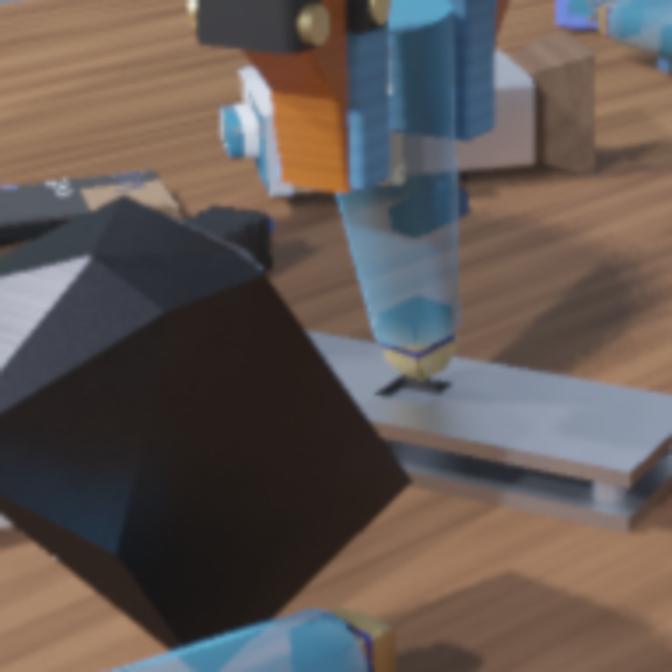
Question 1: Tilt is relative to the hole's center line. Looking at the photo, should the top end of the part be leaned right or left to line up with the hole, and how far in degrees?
Right, 6°

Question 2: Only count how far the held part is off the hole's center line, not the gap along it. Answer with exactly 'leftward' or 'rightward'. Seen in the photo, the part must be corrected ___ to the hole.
leftward
